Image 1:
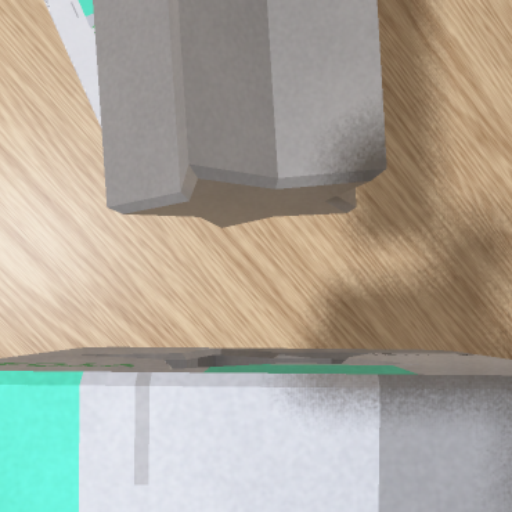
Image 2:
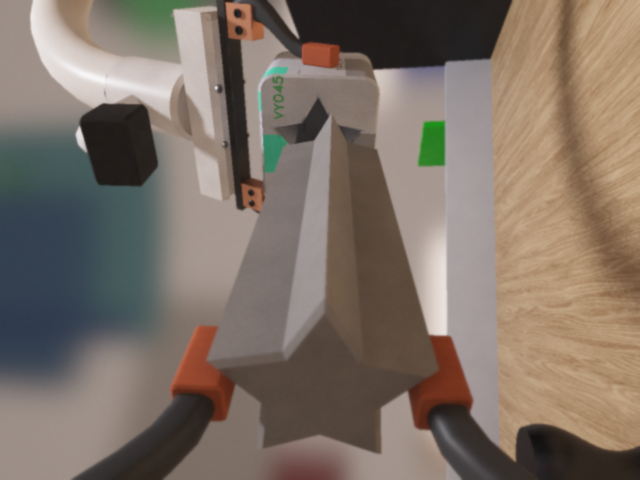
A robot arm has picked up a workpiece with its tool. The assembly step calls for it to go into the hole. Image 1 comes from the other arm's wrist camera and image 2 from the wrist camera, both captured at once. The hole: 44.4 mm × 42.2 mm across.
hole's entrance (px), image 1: (251, 356)
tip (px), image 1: (252, 205)
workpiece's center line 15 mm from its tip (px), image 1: (246, 108)
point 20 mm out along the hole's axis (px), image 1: (252, 217)
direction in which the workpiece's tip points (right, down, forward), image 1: [0.06, 1.00, 0.02]
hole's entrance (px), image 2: (317, 143)
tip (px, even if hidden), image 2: (329, 161)
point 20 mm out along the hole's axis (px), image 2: (315, 158)
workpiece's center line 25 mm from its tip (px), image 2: (329, 180)
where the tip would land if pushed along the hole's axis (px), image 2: (330, 143)
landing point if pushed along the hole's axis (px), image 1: (251, 354)
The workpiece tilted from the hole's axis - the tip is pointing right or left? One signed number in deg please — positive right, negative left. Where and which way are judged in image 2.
0
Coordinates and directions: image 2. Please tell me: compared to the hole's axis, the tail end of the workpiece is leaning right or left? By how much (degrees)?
0°
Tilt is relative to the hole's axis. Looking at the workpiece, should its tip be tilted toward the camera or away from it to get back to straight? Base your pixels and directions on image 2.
toward
